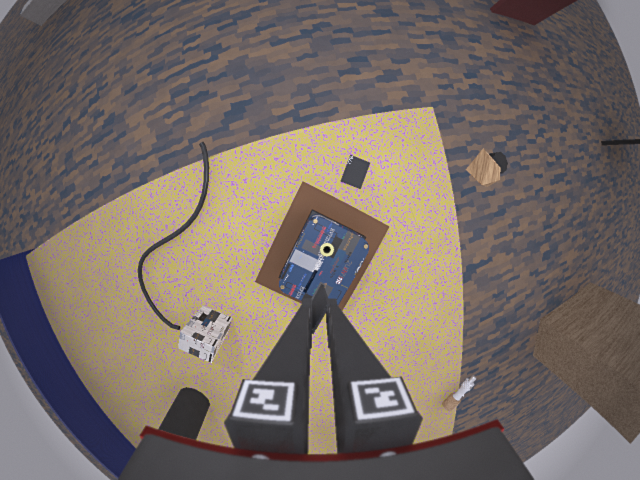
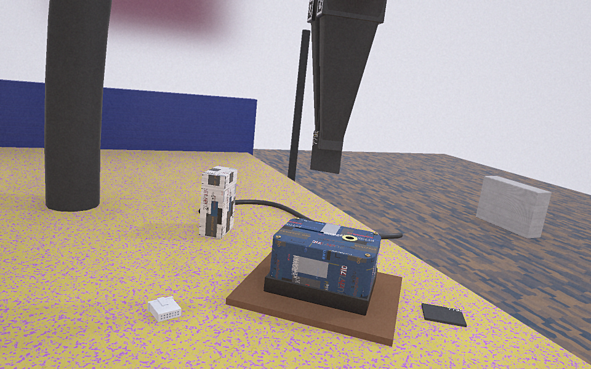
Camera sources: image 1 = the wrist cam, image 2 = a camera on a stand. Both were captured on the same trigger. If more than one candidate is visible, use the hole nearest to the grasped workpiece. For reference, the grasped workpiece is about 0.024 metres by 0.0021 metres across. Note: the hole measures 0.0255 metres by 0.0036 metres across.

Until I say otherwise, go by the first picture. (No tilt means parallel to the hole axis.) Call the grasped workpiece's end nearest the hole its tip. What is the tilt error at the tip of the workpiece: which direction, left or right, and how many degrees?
Left, 4°
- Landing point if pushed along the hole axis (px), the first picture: (314, 275)
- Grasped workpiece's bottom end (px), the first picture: (315, 297)
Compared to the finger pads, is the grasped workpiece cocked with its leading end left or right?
Left
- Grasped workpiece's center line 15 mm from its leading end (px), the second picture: (326, 153)
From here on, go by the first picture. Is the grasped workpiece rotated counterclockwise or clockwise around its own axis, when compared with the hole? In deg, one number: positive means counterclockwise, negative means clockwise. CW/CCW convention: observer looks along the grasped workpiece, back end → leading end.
0
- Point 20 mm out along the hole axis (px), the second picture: (311, 207)
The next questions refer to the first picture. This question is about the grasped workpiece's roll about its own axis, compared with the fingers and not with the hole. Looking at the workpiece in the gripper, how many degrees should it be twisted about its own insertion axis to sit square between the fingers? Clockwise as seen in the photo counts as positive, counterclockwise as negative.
-27°
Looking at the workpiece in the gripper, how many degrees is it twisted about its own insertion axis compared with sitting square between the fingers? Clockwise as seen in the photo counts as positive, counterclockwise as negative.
27°
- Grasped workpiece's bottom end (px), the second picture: (324, 171)
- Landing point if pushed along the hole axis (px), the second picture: (317, 231)
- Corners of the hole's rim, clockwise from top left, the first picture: (314, 269), (318, 270), (306, 293), (302, 291)
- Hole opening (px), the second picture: (309, 229)
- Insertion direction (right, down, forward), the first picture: [-0.04, -0.19, 0.98]
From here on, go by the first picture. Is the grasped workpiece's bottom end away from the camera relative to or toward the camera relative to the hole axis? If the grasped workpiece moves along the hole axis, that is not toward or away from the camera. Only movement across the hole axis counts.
Toward
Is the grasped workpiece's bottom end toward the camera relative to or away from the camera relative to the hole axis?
Toward
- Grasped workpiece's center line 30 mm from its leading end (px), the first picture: (319, 318)
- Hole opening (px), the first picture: (310, 281)
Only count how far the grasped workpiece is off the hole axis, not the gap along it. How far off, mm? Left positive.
-4 mm
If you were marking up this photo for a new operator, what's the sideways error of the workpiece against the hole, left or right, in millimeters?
Right, 4 mm
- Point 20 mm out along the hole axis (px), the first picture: (310, 289)
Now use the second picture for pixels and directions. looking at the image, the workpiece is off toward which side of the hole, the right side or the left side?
the right side
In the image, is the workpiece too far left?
No
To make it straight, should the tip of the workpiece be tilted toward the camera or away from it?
The tip should be tilted 5° toward the camera.
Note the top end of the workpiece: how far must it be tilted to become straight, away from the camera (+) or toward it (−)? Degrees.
5°
